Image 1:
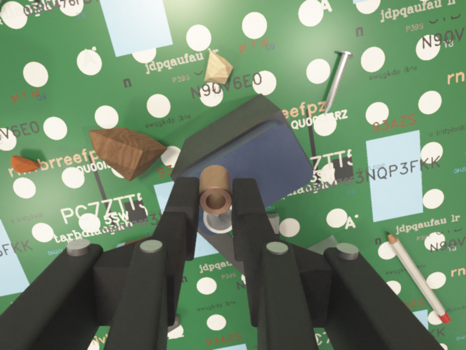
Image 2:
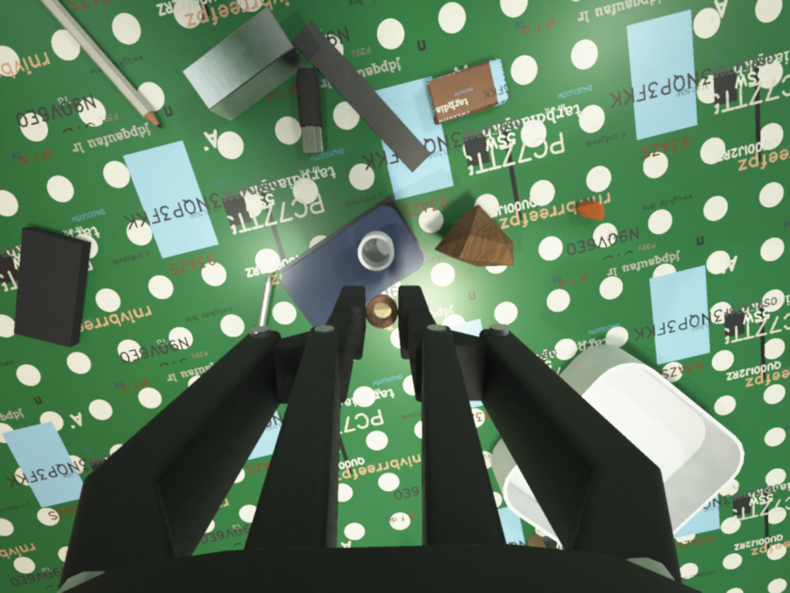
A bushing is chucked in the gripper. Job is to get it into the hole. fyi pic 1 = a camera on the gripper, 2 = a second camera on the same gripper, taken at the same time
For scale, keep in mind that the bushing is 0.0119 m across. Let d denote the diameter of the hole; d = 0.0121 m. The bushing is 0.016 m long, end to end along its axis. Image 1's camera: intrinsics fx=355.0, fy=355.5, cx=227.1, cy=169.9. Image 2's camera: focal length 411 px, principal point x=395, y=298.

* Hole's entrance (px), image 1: x=220, y=218
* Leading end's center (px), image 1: x=215, y=178
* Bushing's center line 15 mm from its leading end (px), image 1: x=215, y=199
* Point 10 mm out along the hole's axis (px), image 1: x=220, y=228
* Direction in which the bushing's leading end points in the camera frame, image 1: [-0.04, -0.48, 0.87]
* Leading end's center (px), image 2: x=382, y=309
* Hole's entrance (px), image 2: x=376, y=252
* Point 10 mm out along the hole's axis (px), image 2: x=375, y=256
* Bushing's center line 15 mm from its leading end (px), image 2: x=381, y=312
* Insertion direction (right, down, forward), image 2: [-0.03, -0.24, 0.97]
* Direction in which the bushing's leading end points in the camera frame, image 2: [-0.01, -0.05, 1.00]
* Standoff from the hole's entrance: 9 mm
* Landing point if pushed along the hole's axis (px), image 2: x=382, y=303
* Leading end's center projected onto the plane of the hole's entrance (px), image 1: x=215, y=171
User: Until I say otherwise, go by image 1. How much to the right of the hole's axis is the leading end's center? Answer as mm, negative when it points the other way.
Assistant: -2
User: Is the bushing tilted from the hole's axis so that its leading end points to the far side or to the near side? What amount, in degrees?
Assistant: Near side, 11.3 deg
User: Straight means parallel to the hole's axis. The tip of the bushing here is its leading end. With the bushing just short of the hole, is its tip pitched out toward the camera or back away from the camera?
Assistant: Out toward the camera
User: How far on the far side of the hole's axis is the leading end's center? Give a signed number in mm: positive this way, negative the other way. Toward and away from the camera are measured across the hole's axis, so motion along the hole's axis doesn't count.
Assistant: -21
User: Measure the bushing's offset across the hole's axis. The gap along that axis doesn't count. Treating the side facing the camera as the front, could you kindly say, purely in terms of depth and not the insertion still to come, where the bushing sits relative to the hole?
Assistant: In front of it
